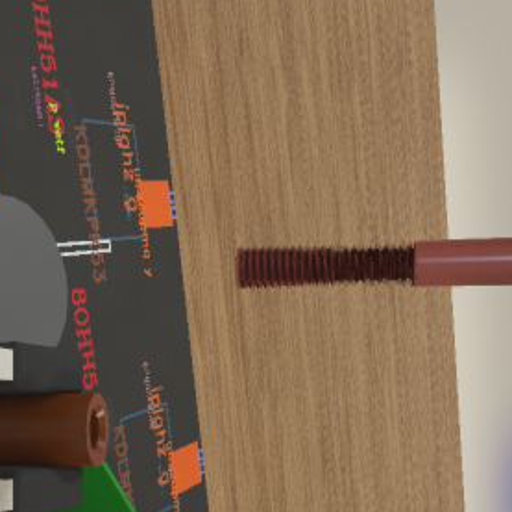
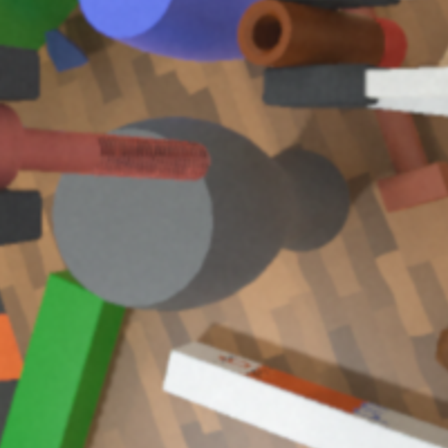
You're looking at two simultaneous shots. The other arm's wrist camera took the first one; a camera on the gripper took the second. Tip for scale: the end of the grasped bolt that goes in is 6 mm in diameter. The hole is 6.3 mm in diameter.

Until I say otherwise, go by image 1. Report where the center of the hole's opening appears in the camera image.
[98, 429]
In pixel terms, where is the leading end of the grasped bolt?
[238, 268]
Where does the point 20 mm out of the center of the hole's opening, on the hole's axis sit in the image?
[231, 429]
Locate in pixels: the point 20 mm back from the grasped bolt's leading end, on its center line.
[394, 264]
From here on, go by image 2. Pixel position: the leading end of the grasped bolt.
[195, 161]
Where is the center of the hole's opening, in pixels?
[263, 32]
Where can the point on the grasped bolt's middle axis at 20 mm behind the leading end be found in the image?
[98, 154]
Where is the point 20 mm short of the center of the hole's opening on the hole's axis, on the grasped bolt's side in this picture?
[181, 20]
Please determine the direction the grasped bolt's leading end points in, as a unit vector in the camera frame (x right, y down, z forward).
[0.79, 0.05, 0.61]
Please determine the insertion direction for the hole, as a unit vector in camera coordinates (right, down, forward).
[0.80, 0.02, 0.61]
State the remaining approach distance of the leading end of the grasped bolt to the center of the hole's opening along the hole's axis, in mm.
21.8 mm
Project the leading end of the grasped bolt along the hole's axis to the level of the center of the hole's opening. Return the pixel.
[285, 163]
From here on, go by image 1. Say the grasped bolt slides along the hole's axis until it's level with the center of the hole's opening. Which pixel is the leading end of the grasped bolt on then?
[87, 277]
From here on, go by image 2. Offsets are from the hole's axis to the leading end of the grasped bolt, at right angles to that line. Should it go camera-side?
No.
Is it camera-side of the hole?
Yes.
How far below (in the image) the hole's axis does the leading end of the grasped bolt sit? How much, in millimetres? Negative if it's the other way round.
+21.4
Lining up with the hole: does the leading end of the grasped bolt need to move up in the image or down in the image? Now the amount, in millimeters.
21.4 mm up
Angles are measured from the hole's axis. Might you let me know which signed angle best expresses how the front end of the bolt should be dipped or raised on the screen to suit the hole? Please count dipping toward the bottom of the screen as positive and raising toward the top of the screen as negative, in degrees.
-2°
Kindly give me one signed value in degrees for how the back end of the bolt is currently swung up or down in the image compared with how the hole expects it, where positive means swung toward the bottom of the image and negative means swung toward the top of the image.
-2°
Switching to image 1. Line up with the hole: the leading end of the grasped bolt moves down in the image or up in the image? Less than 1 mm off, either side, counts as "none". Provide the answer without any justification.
Down
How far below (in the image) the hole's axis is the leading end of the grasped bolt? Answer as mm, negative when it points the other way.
-22.4
